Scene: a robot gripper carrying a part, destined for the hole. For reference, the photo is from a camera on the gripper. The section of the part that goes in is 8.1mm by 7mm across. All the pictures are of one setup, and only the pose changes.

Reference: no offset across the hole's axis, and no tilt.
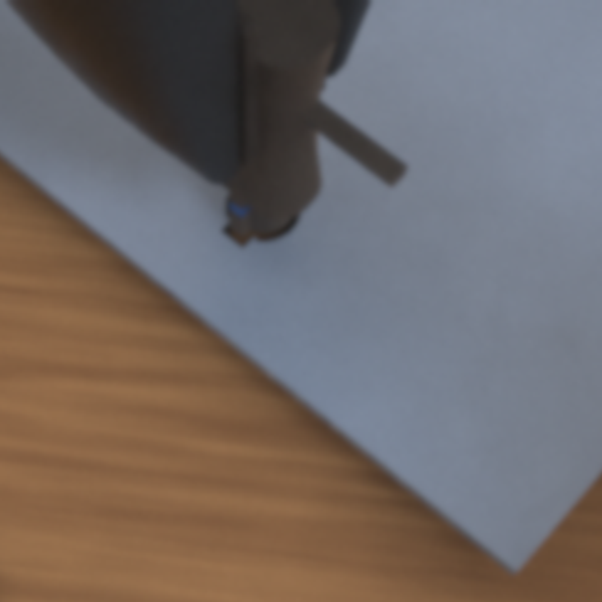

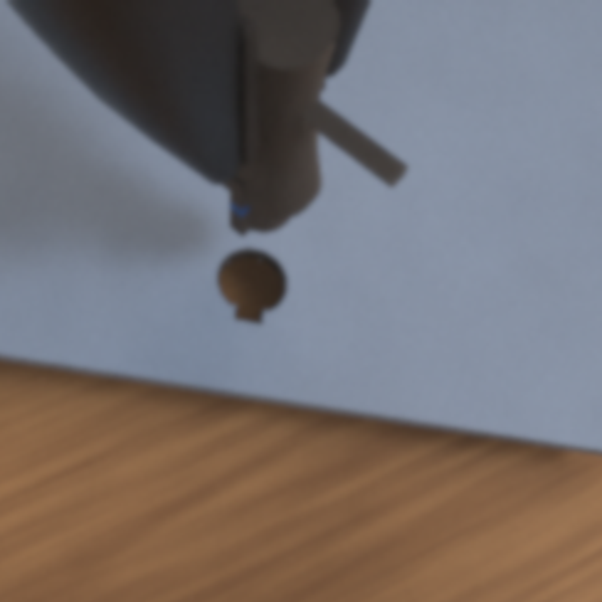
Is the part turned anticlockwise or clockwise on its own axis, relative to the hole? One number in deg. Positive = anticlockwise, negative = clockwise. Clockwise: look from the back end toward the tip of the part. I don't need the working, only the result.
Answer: -36

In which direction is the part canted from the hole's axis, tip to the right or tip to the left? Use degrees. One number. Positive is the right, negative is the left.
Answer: 9

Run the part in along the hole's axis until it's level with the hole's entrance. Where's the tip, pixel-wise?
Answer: (250, 248)

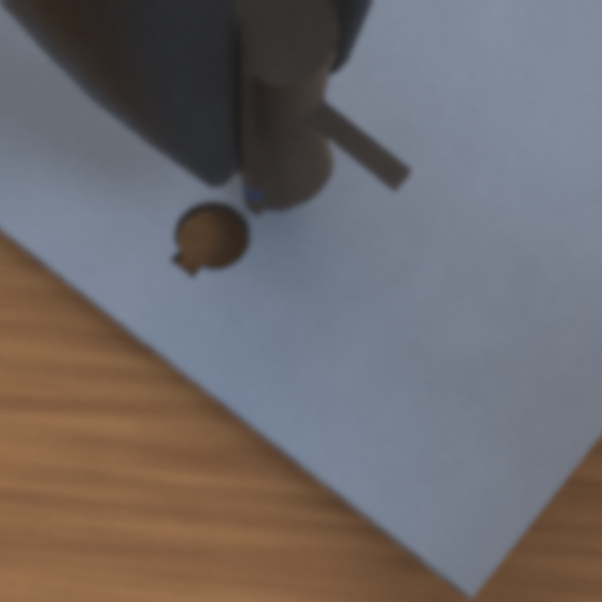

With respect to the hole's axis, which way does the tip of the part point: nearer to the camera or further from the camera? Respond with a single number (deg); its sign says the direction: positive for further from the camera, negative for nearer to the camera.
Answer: 7

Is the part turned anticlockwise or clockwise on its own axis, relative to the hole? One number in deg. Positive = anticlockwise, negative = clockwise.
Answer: -2

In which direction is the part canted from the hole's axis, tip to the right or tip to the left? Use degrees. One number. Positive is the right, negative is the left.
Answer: 5

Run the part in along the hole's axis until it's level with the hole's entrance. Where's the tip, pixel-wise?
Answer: (278, 187)

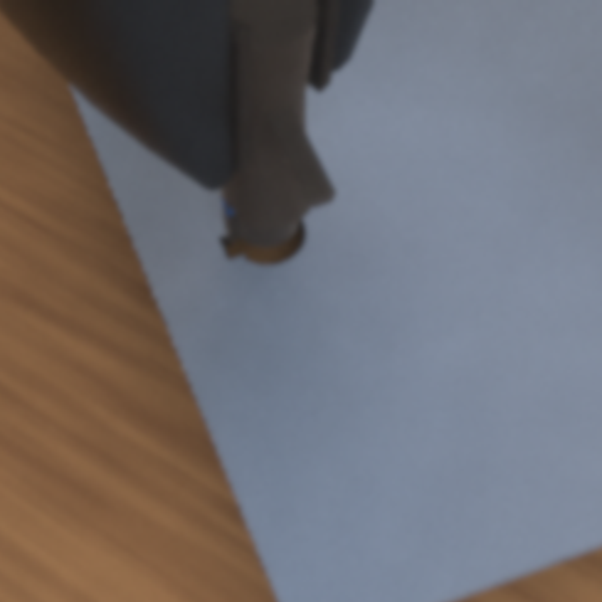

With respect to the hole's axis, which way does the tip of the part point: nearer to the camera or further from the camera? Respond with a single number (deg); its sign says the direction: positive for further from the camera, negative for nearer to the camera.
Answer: 0

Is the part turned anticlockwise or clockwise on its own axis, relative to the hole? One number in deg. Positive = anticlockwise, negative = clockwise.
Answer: 0

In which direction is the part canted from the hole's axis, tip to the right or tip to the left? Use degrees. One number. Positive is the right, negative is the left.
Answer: 0

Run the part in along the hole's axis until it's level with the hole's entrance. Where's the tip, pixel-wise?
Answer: (267, 234)
